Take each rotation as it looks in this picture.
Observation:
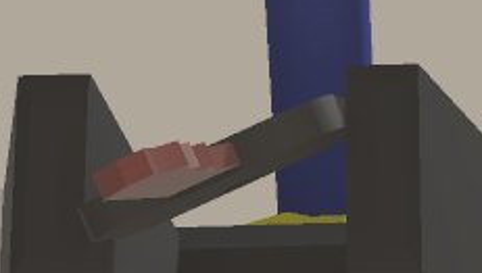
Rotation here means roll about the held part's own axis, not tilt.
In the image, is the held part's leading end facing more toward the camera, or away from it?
Toward
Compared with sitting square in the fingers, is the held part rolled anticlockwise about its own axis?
Yes
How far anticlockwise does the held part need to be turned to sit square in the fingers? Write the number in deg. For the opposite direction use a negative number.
-23
